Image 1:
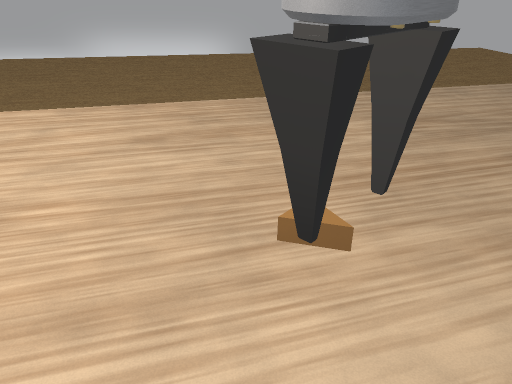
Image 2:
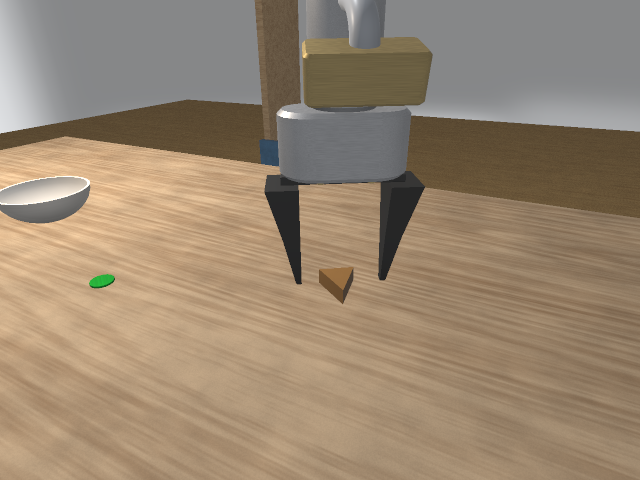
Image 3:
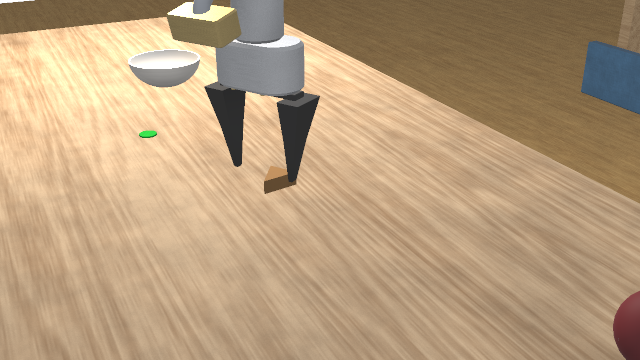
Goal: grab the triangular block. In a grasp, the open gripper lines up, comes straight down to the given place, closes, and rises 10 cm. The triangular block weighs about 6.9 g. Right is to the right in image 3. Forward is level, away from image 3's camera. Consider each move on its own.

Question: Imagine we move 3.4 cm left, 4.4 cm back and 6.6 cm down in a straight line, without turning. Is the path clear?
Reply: No

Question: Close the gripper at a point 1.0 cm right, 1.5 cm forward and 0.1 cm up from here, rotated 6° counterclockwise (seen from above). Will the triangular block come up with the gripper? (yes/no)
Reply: no

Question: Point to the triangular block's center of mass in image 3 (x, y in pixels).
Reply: (277, 179)

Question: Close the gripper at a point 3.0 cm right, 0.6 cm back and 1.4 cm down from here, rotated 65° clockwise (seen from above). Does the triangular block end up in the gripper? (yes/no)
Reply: no

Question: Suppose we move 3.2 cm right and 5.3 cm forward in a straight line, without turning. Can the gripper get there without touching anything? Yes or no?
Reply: Yes

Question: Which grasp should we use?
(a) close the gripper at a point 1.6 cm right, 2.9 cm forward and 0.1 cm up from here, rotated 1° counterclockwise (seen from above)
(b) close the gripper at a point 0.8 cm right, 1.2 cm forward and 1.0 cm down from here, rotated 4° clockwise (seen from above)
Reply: (b)

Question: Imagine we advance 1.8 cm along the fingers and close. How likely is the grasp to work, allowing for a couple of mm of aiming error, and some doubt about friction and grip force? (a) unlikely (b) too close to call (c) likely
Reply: c

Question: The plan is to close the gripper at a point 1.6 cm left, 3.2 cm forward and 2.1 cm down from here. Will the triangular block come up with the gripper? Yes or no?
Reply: No

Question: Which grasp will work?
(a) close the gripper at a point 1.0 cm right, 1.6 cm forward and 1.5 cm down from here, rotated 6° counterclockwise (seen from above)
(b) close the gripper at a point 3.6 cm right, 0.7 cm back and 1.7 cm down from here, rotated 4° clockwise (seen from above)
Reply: (a)

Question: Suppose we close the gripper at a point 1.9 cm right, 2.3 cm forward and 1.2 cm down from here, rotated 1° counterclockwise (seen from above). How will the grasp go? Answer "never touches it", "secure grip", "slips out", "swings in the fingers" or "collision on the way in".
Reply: secure grip

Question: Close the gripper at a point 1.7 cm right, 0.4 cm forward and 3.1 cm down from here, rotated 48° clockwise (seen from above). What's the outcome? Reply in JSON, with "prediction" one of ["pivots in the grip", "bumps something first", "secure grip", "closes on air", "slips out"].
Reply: {"prediction": "bumps something first"}
